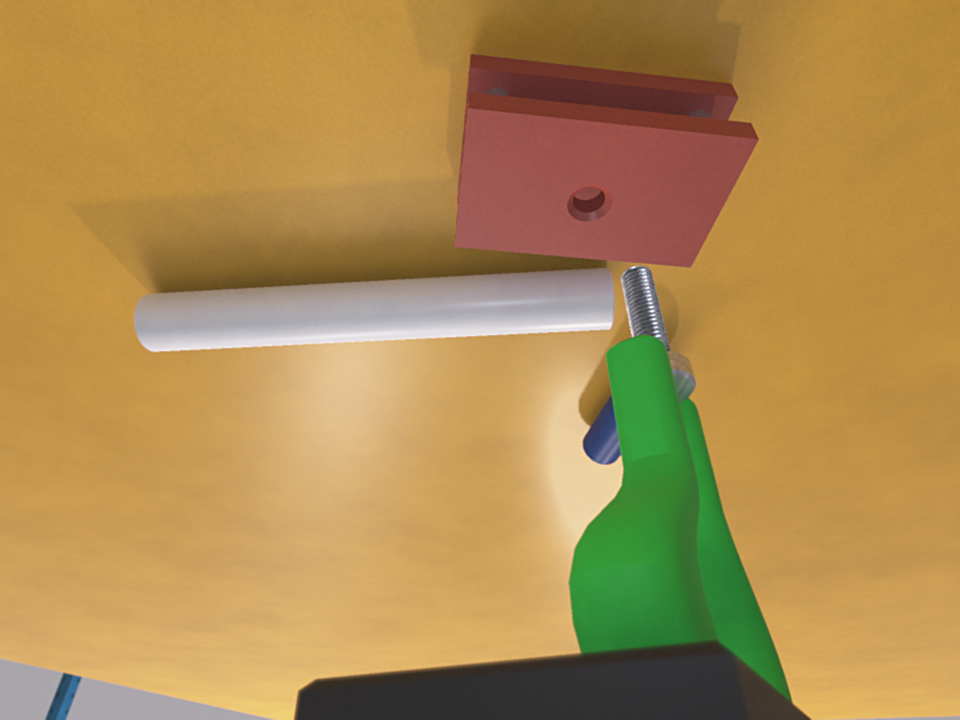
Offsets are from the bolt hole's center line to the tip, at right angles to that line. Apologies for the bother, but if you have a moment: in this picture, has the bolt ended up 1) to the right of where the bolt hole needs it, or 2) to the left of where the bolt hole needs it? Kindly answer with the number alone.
1
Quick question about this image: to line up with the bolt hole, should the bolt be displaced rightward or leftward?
It should be displaced leftward.
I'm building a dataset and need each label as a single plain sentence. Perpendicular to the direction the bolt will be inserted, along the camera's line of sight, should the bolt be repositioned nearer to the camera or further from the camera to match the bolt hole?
It should be repositioned further from the camera.
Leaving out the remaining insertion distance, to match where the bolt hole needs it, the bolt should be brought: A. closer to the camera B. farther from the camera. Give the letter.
B
